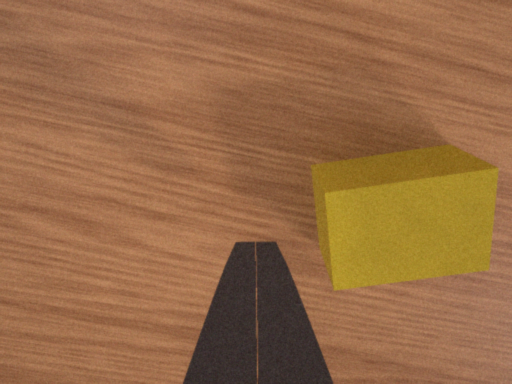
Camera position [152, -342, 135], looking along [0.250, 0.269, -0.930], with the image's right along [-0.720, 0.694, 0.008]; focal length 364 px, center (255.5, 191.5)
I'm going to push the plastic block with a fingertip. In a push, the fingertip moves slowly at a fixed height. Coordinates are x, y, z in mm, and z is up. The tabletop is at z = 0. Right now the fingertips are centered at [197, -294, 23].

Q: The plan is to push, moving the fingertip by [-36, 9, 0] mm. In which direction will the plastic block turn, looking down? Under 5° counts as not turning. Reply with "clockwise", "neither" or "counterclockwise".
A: clockwise
